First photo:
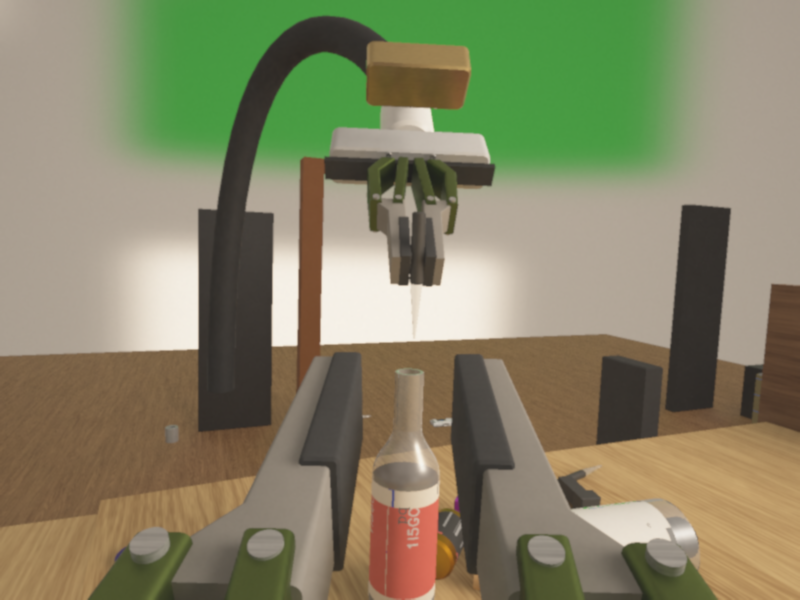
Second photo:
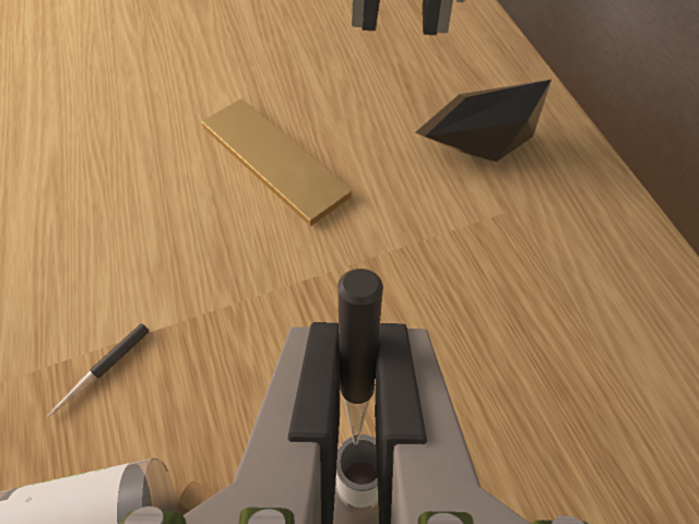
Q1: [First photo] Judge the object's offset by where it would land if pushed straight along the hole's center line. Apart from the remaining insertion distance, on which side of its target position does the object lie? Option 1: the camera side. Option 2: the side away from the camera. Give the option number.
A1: 1

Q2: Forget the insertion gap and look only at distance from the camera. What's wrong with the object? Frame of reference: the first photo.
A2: Too close to the camera.

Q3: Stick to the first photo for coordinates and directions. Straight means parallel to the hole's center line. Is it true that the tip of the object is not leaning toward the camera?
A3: Yes

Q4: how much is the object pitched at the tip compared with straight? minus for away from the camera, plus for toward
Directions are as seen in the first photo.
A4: -7°

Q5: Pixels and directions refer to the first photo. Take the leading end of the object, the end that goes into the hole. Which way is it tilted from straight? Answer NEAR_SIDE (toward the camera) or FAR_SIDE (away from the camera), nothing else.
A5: FAR_SIDE

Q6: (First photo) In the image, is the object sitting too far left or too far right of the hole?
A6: Right
